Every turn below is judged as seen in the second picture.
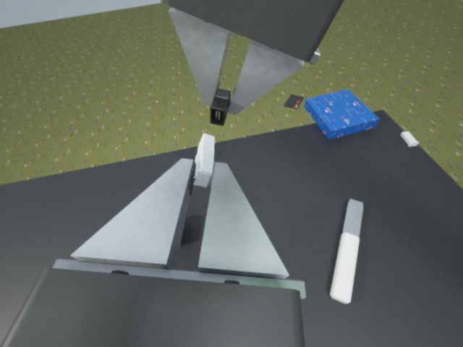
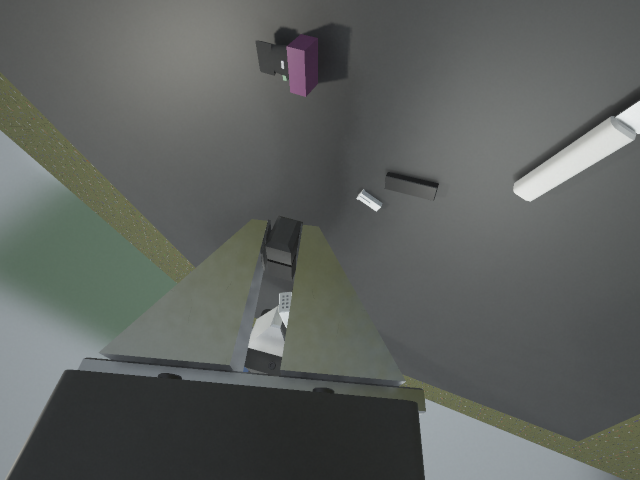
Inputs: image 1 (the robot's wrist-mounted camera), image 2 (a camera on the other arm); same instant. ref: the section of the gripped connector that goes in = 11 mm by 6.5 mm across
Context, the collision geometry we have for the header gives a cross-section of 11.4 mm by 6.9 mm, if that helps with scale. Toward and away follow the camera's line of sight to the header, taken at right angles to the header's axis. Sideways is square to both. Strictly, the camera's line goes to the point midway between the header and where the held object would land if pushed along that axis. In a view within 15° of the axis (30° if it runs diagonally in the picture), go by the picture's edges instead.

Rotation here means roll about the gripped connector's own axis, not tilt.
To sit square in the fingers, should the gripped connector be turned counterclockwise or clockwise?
clockwise
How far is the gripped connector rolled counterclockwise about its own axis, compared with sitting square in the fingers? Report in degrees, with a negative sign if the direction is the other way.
19
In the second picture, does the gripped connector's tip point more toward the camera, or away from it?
toward
